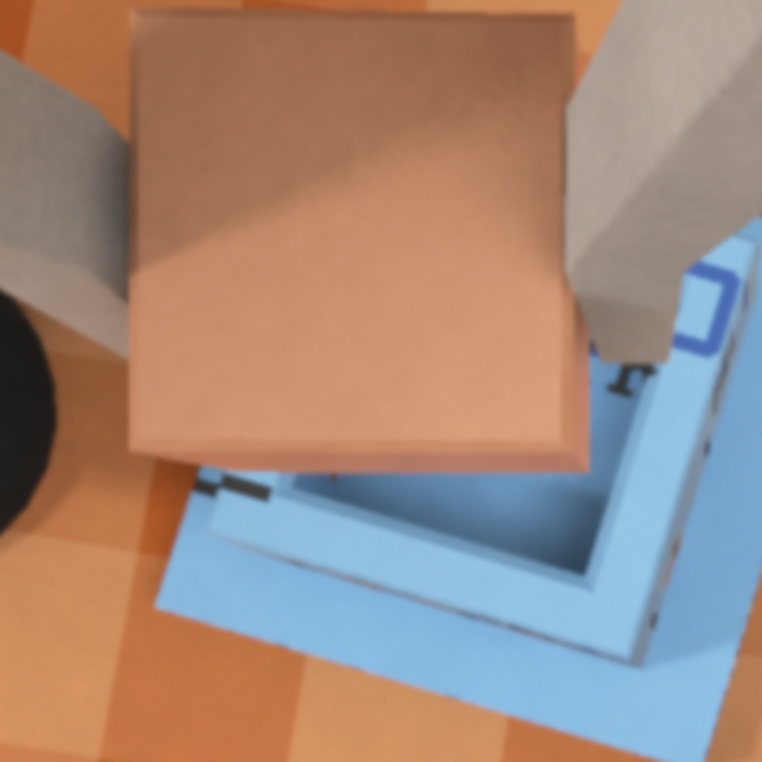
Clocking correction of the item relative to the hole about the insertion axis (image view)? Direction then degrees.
CW 17 deg
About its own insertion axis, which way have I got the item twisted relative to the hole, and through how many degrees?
Counterclockwise, through 17 degrees.
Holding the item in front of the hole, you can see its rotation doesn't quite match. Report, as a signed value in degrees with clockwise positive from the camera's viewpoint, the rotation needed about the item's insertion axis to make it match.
+17 degrees
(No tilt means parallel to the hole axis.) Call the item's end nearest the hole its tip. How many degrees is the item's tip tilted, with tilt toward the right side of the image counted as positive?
-2°
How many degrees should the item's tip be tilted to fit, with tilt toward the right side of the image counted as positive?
2°
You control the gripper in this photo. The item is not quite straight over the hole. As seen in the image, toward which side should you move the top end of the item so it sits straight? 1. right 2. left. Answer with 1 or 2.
2
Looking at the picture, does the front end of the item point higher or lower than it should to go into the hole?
higher
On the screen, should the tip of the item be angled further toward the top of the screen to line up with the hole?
No
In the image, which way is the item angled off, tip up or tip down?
Tip up
